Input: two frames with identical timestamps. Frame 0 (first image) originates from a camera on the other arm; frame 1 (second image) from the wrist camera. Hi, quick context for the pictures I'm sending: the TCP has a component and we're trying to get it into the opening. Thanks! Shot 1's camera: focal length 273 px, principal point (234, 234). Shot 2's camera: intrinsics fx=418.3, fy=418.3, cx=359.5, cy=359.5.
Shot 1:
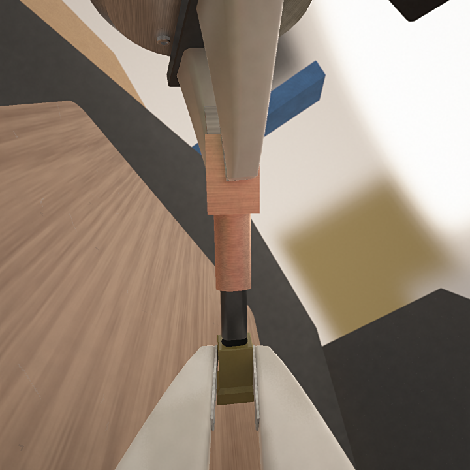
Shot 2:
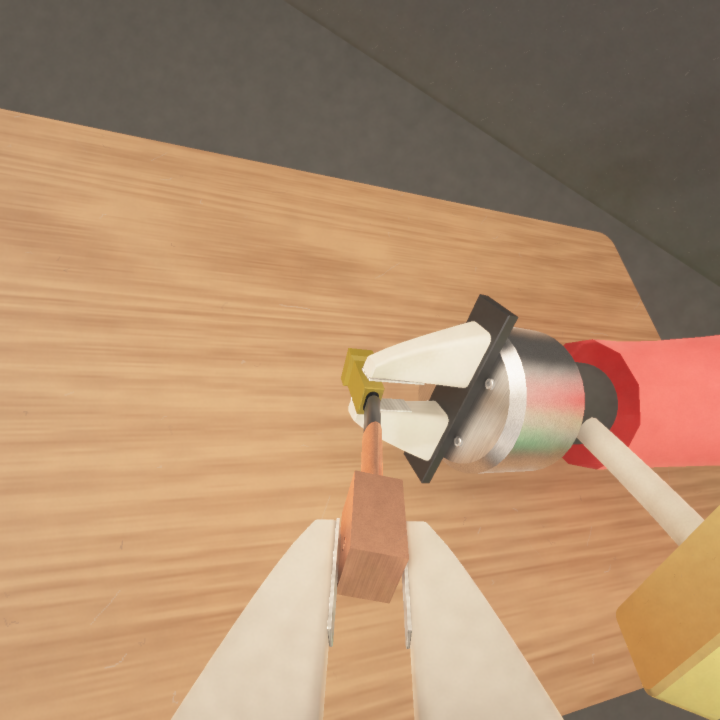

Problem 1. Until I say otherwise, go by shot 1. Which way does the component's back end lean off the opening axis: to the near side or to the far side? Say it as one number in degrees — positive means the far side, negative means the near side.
+15
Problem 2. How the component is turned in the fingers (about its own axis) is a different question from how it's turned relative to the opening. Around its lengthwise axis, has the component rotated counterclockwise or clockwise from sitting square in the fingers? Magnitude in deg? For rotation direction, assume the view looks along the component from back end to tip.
Clockwise, 13°
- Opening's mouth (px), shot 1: (234, 340)
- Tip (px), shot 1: (234, 336)
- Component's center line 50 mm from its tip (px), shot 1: (232, 213)
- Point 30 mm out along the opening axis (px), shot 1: (233, 278)
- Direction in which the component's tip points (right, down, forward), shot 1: [0.02, 0.99, 0.16]
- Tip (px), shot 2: (372, 405)
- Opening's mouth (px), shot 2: (370, 402)
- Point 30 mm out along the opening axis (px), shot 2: (390, 452)
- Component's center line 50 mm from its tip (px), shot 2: (371, 496)
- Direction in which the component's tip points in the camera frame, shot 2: [0.03, -0.46, 0.89]
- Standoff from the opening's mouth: 2.3 mm
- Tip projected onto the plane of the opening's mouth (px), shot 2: (370, 402)
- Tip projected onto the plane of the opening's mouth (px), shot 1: (234, 340)
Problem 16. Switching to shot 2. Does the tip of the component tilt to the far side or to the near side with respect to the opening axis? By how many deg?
Far side, 9°
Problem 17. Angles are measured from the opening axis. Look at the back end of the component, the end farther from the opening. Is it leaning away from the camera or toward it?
Toward it
